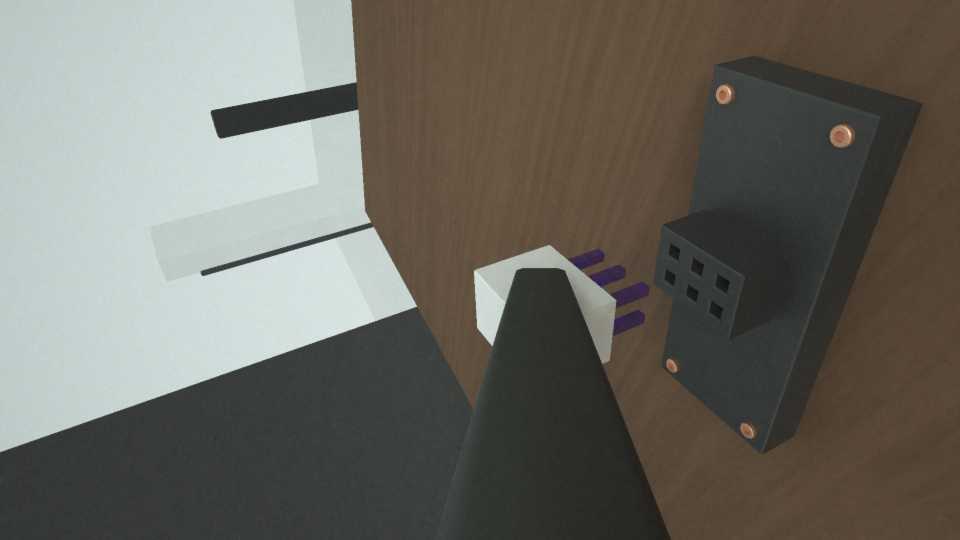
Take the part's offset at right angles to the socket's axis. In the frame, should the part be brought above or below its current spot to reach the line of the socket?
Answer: Below

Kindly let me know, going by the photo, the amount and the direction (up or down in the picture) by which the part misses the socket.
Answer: Up, 6 mm

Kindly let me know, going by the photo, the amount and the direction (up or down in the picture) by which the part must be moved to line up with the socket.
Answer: Down, 6 mm
